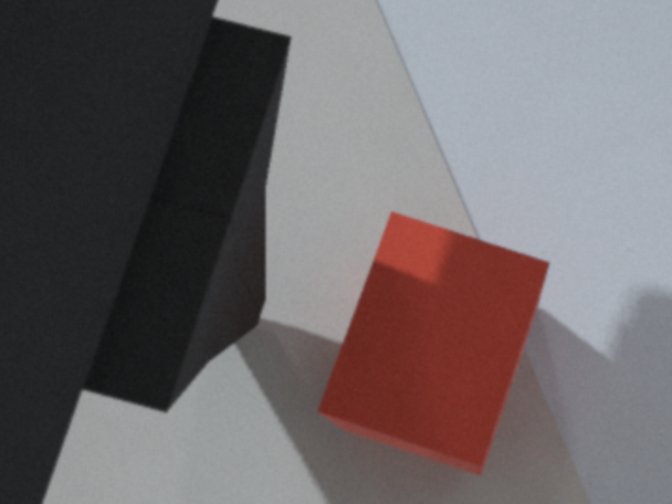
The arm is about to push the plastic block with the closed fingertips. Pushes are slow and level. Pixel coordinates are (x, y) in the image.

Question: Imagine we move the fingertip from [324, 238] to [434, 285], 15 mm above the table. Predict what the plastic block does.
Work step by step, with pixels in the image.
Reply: In the image, it goes mostly right.
The center of mass is at [439, 352].
The push's line passes above the center of mass.
Pushing right, above the center of mass, turns it clockwise.
Answer: It slides, and turns clockwise by about 25° (seen from above).
